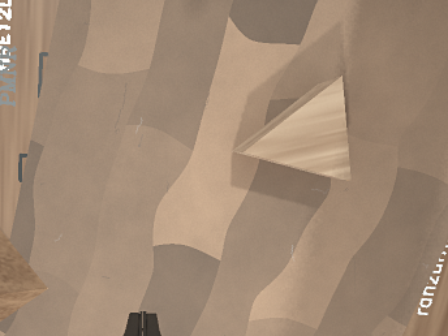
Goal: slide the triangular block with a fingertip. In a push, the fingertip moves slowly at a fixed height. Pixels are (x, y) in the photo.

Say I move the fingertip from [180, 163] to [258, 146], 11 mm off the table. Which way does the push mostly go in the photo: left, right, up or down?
right

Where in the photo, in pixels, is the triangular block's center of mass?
[301, 138]

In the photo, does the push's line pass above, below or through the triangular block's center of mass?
Through it

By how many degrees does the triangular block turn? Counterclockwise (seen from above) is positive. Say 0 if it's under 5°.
0
